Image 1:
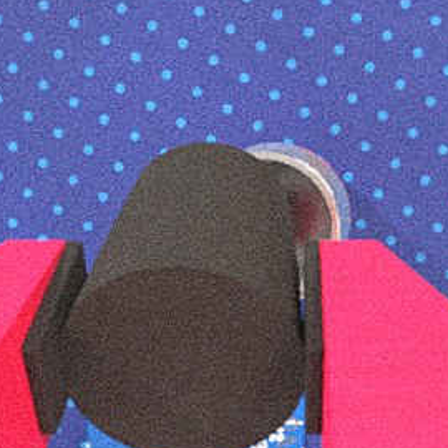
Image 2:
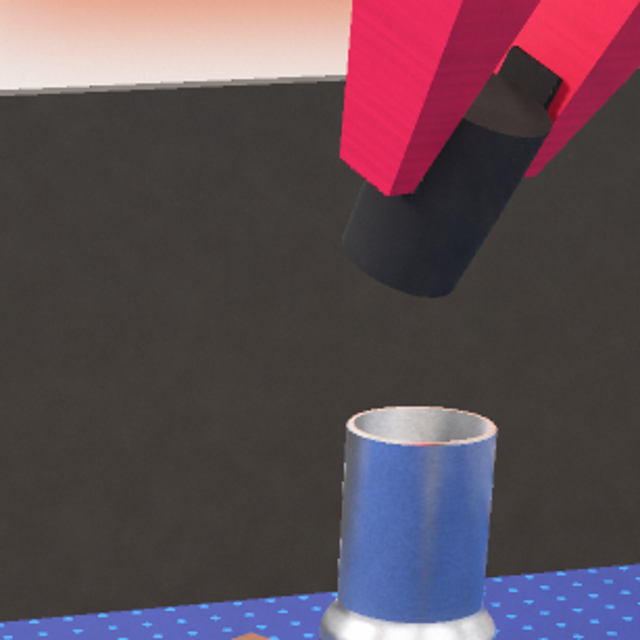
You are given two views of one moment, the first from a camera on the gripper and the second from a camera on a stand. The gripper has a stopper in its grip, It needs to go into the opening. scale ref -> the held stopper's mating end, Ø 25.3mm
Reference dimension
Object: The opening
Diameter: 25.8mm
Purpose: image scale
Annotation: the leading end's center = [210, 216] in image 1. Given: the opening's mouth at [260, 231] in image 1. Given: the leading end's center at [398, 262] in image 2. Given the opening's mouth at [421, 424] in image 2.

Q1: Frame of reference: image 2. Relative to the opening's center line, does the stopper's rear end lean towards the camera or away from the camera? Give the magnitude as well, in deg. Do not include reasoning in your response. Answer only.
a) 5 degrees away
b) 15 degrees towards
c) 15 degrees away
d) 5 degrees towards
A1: b

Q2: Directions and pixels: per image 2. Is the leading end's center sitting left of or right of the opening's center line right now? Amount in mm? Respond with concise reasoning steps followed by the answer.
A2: Leading end at [398, 262], opening at [421, 424]
Gap along the axis ≈ 31.0 mm
Pushed straight in, it lands at [388, 424]
Its miss has a component of 33.3 px left
Scale that way ≈ 5.32 px/mm
Offset = 33.3 / 5.32 = 6.3 mm
Answer: 6.3 mm left

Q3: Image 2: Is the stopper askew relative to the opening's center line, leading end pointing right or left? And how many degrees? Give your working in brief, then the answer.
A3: Leading end at [398, 262]
30 mm back along its center line: [470, 118]
If it were straight, that would be at [408, 95]
The difference has a component of 63.6 px right
At about 5.71 px/mm, that's 63.6 / 5.71 = 11.1 mm
Its rear end leans asin(11.1 / 30) = 22° that way, so its leading end points left
Answer: 22 degrees left

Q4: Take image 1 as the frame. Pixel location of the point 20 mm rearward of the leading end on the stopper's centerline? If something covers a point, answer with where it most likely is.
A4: [196, 296]

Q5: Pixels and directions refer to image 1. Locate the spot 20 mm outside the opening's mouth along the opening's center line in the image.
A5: [250, 240]

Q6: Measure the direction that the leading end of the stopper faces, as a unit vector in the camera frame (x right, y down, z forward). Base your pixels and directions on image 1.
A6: [0.00, -0.56, 0.83]

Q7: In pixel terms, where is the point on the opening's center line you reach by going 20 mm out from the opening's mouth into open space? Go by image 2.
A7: [428, 320]

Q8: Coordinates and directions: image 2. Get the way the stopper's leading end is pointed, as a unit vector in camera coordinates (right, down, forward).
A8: [-0.30, 0.71, 0.64]

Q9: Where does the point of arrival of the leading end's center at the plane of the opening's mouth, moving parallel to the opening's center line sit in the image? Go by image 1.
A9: [233, 207]

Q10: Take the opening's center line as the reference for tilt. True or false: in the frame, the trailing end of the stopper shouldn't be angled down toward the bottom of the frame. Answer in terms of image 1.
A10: True

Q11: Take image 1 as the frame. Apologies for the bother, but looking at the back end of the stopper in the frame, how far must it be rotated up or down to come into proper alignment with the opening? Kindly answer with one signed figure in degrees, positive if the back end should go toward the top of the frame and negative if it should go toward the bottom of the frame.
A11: +26°
